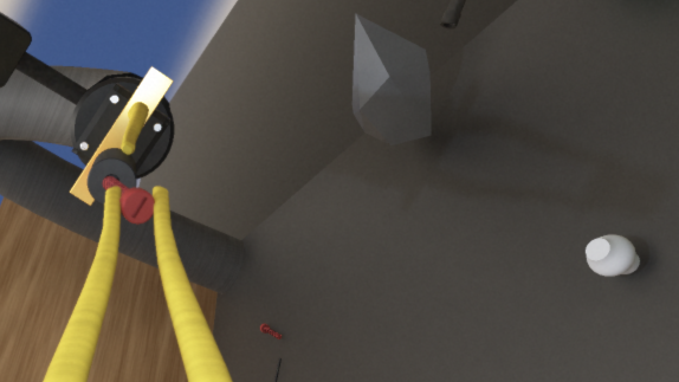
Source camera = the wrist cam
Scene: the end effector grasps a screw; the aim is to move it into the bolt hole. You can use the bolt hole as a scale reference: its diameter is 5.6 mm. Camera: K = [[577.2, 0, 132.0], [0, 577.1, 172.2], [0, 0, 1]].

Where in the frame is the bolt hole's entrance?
(111, 182)
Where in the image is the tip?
(109, 183)
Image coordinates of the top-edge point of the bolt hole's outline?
(111, 174)
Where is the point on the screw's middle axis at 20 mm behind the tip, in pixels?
(124, 195)
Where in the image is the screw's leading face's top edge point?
(109, 176)
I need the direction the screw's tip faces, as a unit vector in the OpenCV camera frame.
[-0.26, -0.16, 0.95]
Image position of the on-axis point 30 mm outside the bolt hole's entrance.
(107, 200)
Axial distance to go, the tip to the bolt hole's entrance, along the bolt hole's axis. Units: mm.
Can't tell exactly when looking along the axis: about 9 to 31 mm. A side view would help.
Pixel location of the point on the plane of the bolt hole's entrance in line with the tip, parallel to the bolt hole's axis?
(111, 173)
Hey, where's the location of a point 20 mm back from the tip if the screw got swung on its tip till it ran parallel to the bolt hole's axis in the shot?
(106, 196)
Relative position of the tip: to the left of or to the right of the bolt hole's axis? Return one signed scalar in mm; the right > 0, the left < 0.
+0.1
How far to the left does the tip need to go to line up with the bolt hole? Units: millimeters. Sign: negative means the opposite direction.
+0.1
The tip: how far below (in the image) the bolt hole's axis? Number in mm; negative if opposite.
-3.5
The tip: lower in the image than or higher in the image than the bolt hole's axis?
higher
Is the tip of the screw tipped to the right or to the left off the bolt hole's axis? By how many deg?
15.6° left
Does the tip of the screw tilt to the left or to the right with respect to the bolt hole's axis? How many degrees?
15.6° left
